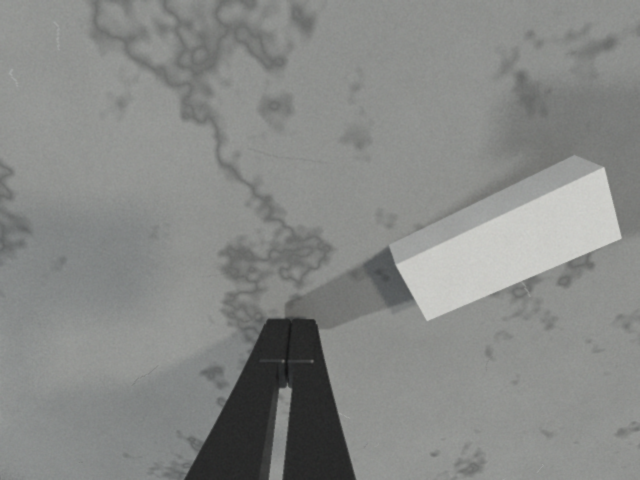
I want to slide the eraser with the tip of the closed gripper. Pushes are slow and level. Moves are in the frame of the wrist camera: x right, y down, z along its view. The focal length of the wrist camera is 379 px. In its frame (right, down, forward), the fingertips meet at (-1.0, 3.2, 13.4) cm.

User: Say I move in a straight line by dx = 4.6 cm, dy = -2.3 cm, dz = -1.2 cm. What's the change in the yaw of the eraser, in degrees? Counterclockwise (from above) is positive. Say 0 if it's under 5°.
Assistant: 0

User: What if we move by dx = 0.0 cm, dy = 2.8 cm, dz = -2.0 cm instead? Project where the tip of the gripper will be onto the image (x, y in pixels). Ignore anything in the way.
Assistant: (286, 441)
